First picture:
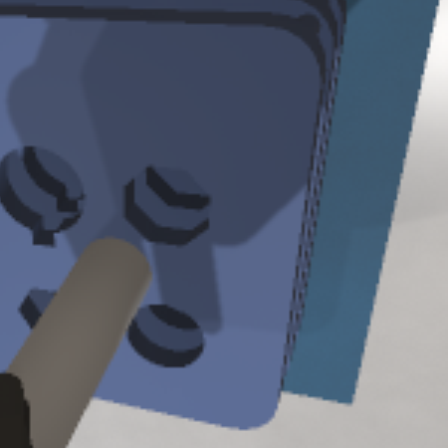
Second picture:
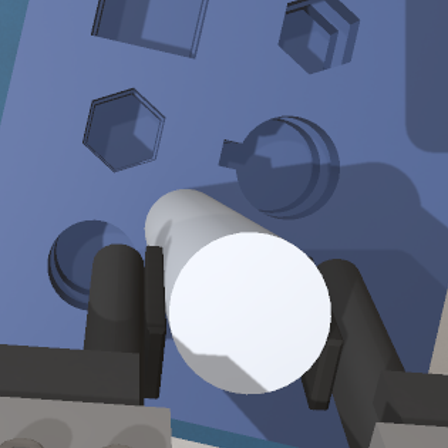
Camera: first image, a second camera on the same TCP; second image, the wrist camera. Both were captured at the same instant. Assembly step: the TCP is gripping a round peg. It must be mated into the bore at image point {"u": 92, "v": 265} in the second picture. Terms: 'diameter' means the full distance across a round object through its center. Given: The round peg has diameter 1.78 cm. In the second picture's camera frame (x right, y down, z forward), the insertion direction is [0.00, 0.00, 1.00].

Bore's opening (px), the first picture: [164, 336]
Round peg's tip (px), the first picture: [115, 270]
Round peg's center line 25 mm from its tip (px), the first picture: [78, 333]
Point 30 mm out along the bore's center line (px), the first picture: [126, 419]
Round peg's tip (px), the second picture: [185, 230]
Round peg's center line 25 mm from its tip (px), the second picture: [197, 245]
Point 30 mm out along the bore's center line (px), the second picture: [86, 292]
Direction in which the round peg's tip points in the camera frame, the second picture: [0.00, 0.00, 1.00]
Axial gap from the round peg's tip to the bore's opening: 0 mm
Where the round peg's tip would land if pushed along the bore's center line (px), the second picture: [185, 229]
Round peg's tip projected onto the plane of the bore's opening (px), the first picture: [115, 269]

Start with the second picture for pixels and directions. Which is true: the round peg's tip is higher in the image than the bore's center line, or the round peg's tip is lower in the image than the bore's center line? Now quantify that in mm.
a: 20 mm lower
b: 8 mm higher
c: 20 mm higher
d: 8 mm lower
b

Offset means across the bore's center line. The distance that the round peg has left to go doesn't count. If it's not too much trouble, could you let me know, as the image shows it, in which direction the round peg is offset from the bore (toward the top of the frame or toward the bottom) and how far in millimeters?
Toward the top of the frame, 8 mm

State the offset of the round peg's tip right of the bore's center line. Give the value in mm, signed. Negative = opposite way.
20

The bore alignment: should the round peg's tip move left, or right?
Left

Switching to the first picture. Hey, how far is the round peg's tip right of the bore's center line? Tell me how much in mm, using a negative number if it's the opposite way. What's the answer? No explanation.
-18

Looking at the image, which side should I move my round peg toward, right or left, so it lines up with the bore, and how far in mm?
Right, 18 mm
